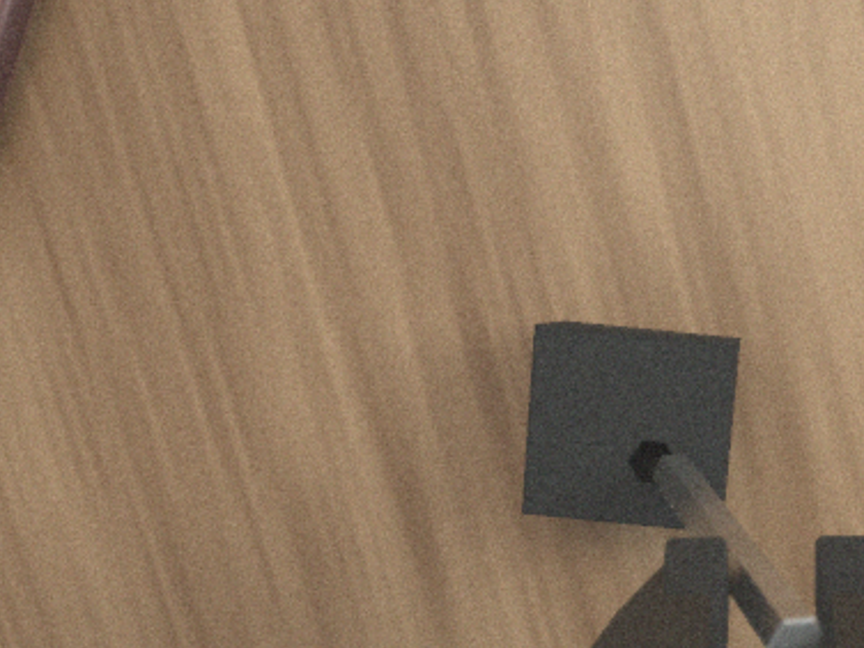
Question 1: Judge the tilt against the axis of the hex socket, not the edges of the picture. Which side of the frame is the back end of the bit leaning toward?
Right

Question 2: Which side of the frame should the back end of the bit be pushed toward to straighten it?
Left

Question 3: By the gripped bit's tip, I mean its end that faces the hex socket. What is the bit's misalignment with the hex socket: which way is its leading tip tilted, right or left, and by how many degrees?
Left, 15.2 degrees

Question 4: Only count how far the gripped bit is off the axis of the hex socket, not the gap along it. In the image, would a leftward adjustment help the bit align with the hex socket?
Yes

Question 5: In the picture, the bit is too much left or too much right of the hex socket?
Too much right

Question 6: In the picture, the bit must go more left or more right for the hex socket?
More left

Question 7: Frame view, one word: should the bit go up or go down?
up

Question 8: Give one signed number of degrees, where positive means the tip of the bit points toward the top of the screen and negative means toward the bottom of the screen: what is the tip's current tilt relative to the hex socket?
7.3

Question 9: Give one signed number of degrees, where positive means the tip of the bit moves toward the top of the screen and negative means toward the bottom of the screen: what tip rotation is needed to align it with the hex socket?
-7.3

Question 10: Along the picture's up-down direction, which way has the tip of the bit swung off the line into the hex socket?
Upward

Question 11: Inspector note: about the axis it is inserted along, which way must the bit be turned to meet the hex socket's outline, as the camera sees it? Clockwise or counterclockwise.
clockwise

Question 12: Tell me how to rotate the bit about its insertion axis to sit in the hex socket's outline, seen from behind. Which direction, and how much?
Clockwise, 6.2 degrees

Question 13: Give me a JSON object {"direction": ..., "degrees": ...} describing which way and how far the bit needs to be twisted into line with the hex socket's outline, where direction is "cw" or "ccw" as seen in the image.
{"direction": "cw", "degrees": 6.2}
